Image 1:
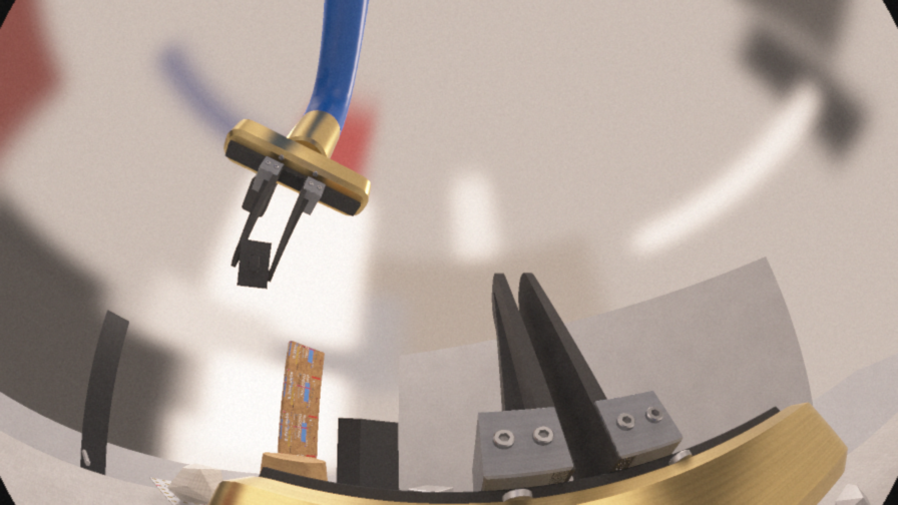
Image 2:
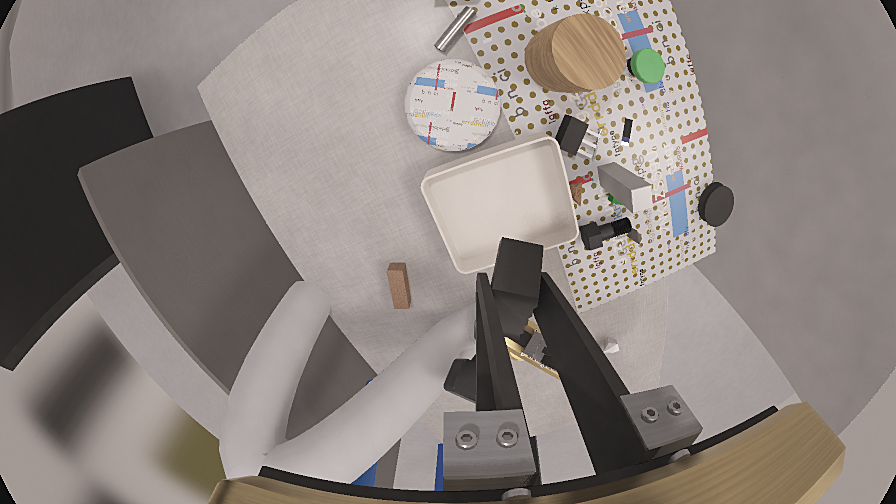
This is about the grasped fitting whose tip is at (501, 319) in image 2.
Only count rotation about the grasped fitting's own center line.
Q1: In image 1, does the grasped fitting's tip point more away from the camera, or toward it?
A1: toward

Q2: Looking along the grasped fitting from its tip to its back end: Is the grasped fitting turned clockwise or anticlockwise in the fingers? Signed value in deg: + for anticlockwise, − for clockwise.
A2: 15

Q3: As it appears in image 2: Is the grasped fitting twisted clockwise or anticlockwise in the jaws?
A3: clockwise

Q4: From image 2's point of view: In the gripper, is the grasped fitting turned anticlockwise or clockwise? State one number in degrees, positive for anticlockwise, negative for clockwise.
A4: -15
